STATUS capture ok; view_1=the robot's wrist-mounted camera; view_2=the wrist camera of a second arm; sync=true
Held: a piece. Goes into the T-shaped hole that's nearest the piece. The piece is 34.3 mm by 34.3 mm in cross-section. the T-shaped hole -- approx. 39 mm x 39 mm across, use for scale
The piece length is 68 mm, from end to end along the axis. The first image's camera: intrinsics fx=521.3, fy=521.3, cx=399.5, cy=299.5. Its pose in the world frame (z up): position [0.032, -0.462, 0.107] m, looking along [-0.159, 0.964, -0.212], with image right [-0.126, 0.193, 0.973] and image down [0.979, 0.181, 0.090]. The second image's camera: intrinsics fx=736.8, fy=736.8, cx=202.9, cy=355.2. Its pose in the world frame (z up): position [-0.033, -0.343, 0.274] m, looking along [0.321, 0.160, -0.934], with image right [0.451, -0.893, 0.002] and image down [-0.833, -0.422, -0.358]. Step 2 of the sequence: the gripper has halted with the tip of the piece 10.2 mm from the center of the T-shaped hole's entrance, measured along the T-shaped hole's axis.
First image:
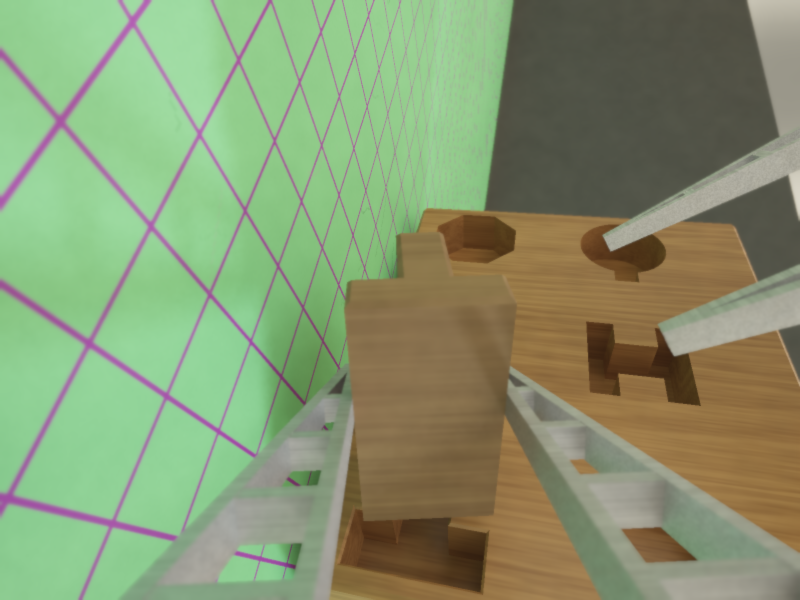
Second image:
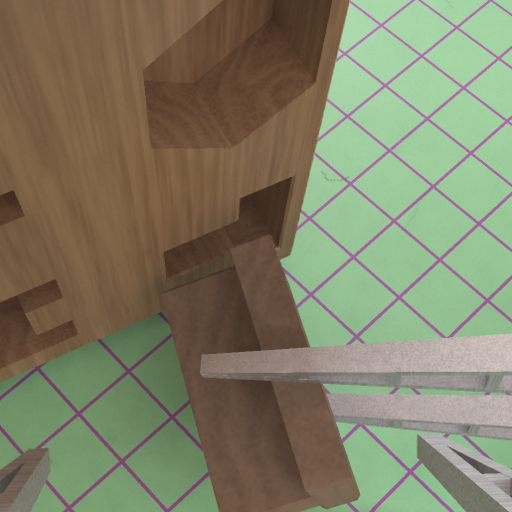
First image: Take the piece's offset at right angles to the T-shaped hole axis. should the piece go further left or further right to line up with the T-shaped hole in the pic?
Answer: further left

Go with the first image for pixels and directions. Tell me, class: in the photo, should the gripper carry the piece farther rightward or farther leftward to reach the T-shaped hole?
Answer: It should carry it farther leftward.

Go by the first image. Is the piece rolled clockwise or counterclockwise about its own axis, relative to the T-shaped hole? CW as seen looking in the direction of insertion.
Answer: counterclockwise

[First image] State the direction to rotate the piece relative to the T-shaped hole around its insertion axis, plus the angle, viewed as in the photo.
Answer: clockwise, 15°

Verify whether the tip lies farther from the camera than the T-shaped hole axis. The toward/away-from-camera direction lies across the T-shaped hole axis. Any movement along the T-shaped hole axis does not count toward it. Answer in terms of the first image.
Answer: yes

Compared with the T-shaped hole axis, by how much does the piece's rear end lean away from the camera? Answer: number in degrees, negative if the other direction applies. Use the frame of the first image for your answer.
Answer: 11
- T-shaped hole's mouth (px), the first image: (421, 507)
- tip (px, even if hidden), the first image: (423, 469)
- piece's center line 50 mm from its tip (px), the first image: (424, 328)
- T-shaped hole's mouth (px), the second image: (226, 241)
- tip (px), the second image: (222, 278)
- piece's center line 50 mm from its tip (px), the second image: (272, 443)
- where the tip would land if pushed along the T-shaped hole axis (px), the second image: (206, 249)
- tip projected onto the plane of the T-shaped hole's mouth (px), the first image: (425, 486)

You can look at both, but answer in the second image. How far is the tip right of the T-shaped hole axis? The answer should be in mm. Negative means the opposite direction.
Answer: -6

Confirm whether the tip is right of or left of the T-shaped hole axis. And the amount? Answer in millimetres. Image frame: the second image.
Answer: left, 6 mm
